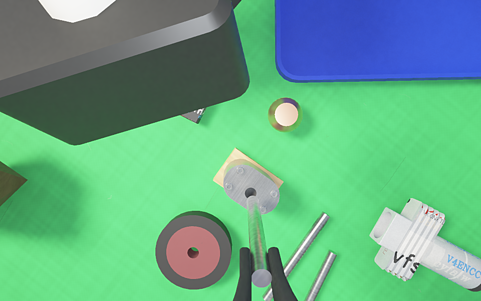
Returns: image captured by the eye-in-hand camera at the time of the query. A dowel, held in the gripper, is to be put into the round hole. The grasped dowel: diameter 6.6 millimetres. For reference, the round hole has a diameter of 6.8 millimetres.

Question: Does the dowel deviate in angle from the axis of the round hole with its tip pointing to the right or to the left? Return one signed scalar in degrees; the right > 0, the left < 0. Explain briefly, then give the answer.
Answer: Tip at (252,201)
50 mm back along its center line: (257,246)
If it were straight, that would be at (264,237)
The difference has a component of 8.5 px to the left
At about 2.6 px/mm, that's 8.5 / 2.6 = 3.3 mm
Its tail end leans asin(3.3 / 50) = 4° that way, so its tip points to the right
=> 4

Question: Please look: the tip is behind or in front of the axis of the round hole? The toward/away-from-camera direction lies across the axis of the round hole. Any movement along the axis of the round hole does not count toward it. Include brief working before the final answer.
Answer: Tip at (252,201), round hole at (250,193)
Gap along the axis ≈ 11.6 mm
Pushed straight in, it lands at (250,195)
Its miss has a component of 2.5 px away from the viewer
Scale that way ≈ 1.68 px/mm
Offset = 2.5 / 1.68 = 1.5 mm
=> Behind

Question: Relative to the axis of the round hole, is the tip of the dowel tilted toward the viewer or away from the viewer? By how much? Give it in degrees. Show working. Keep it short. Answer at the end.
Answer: If it were straight, the dowel would be seen about 17° from end-on
It's seen about 20° from end-on
Its tail end leans 20 - 17 = 3° away from the viewer, so its tip points toward the viewer
=> Toward, 3°

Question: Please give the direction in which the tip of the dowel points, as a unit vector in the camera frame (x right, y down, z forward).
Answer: [0.00, -0.19, 0.98]
